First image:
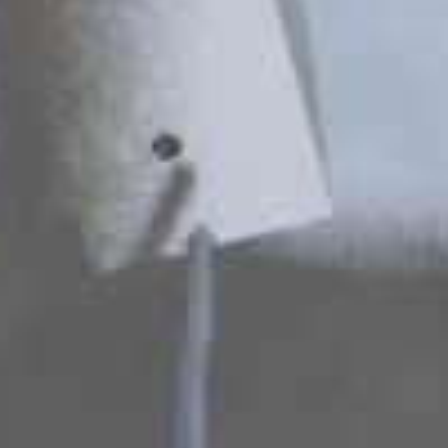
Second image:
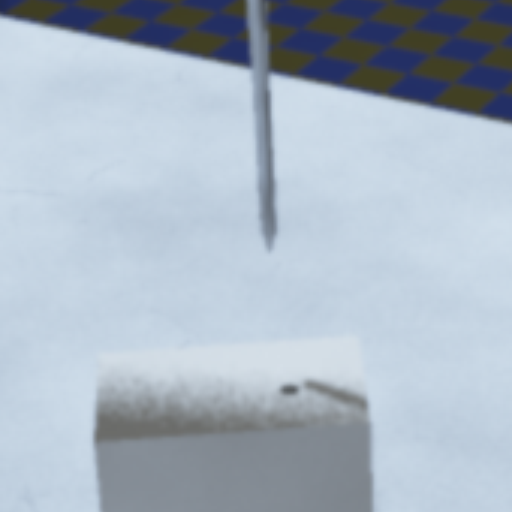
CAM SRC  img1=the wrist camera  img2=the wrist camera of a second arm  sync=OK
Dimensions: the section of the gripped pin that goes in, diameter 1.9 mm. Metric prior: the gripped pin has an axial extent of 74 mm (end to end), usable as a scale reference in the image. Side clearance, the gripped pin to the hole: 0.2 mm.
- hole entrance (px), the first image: (167, 148)
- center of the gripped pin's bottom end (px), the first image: (201, 222)
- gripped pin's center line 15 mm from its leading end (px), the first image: (195, 330)
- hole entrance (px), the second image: (289, 388)
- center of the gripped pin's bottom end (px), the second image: (270, 252)
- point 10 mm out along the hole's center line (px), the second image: (286, 316)
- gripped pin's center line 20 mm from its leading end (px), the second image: (261, 99)
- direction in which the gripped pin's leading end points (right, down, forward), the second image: [0.00, 0.87, 0.49]
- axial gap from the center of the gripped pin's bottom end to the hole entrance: 17 mm
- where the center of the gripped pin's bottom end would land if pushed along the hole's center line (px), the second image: (276, 376)
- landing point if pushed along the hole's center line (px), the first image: (198, 122)
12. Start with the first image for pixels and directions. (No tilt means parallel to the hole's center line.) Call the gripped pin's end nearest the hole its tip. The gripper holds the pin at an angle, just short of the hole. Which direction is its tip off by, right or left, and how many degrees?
Right, 2.3 degrees
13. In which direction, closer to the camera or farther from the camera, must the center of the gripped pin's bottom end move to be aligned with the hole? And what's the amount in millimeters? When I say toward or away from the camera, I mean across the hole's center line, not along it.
2 mm farther
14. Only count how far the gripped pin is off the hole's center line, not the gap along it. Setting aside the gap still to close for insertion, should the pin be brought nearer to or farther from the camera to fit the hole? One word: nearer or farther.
farther
